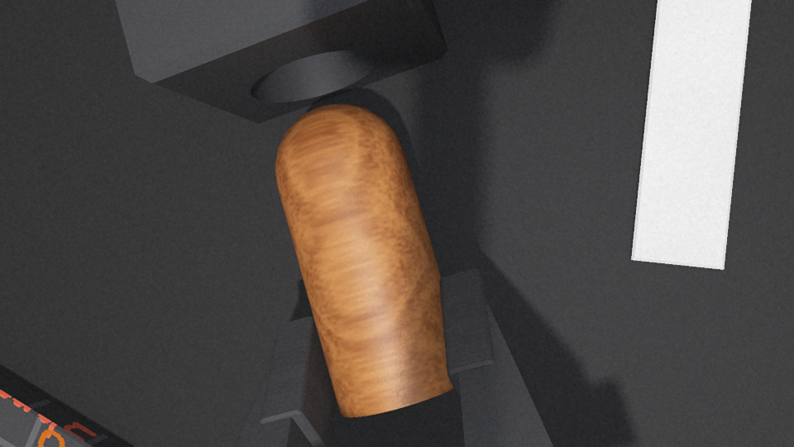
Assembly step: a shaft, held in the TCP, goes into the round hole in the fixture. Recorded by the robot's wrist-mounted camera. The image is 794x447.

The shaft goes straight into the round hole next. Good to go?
Yes. It's lined up and straight, so guide it straight in.
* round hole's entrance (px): [314, 78]
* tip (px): [323, 109]
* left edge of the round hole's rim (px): [251, 95]
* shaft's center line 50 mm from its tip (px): [391, 344]
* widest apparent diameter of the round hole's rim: 131 px
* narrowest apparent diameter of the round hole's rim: 40 px
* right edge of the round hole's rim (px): [377, 61]
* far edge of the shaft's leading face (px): [324, 112]
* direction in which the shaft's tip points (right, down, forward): [-0.28, -0.96, 0.08]
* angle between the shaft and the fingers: 51°
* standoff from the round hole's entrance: 6.8 mm
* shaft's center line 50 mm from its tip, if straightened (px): [391, 344]
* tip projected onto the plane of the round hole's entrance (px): [314, 78]
